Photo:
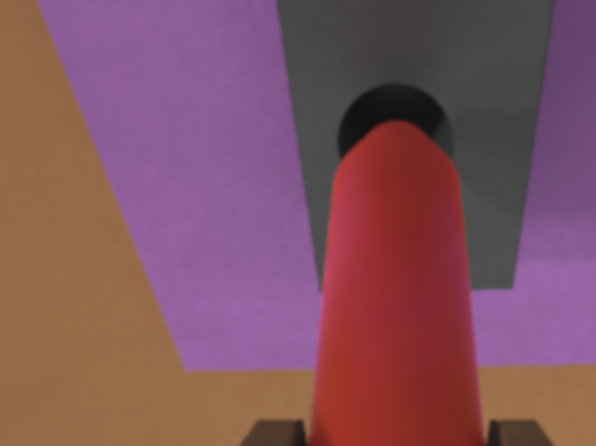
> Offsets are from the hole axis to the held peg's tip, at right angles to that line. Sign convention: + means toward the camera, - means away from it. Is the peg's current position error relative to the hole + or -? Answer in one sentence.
The error is +.
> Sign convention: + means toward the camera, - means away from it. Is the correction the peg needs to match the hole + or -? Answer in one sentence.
The correction is -.
